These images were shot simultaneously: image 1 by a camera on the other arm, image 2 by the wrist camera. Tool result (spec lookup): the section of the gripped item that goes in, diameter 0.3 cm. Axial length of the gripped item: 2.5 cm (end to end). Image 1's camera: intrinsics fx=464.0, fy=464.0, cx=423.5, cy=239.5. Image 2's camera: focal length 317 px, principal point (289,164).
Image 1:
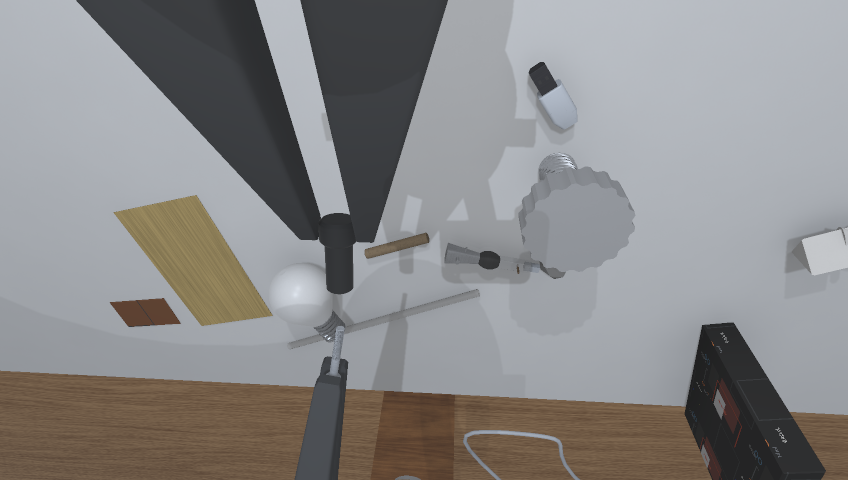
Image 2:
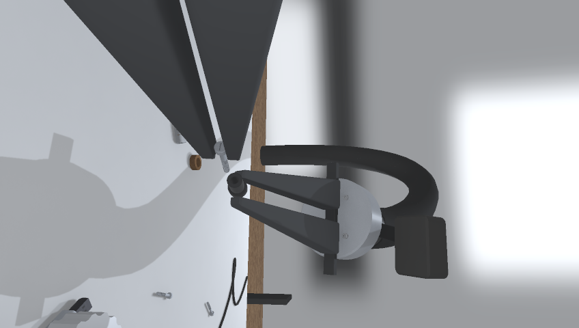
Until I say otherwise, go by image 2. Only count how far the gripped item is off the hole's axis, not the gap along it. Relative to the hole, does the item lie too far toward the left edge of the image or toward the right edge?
It lies too far toward the left edge.

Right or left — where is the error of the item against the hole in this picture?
Left

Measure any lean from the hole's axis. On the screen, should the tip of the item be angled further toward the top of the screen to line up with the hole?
Yes

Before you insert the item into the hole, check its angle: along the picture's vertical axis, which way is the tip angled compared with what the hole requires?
Down

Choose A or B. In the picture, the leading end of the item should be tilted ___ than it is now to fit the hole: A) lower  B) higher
B

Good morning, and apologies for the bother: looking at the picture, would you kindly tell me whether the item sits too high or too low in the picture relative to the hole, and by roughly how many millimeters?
Too high, by 1 mm

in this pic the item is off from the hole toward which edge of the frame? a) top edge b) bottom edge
a

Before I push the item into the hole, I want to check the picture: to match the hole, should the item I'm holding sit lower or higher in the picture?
lower
